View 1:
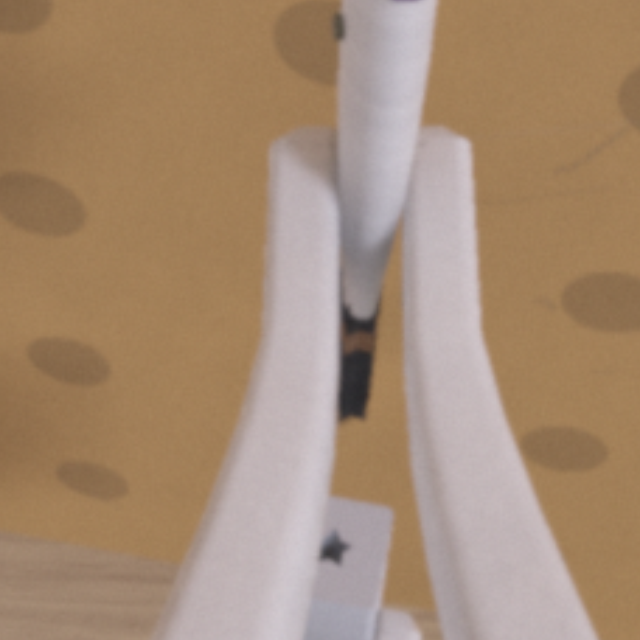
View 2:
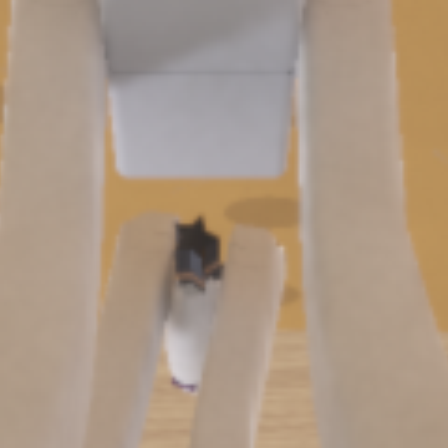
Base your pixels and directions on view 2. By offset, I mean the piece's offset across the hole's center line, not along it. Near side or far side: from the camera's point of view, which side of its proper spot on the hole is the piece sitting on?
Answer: Far side

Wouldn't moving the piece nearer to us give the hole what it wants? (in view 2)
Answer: Yes

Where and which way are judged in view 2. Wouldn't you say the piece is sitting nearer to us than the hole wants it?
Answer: No

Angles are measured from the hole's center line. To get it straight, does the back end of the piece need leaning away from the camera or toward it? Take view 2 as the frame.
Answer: Toward the camera

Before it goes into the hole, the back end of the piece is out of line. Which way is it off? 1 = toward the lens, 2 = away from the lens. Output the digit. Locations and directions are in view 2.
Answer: 2

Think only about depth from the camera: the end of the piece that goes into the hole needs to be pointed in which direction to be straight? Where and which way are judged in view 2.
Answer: Away from the camera
